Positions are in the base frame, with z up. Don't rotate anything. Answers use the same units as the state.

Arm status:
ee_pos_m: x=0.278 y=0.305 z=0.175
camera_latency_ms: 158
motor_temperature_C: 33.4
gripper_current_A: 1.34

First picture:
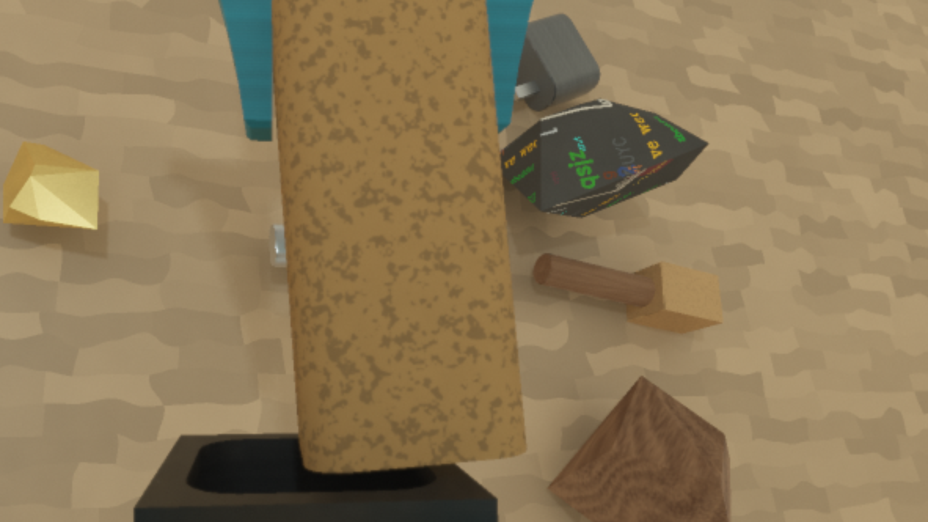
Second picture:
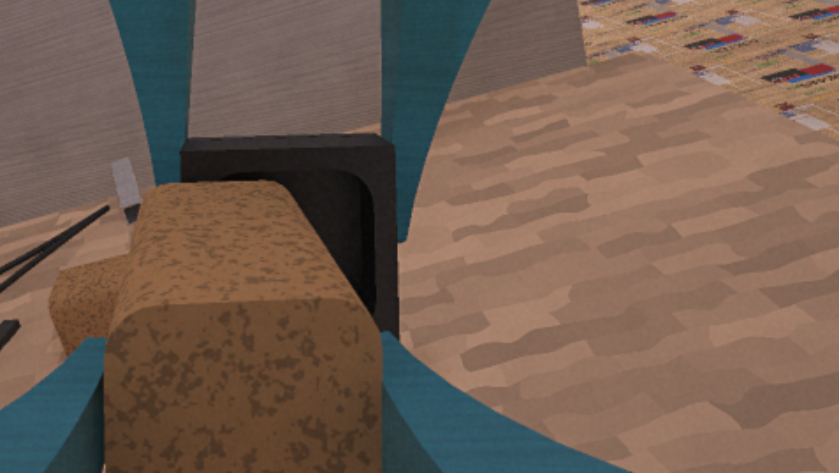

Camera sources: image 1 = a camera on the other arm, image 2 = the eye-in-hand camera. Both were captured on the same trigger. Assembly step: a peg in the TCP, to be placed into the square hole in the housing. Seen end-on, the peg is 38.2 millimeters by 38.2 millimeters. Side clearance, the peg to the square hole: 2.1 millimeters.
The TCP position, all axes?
x=0.278 y=0.305 z=0.175
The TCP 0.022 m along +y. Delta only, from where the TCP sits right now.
x=0.000 y=0.022 z=0.000
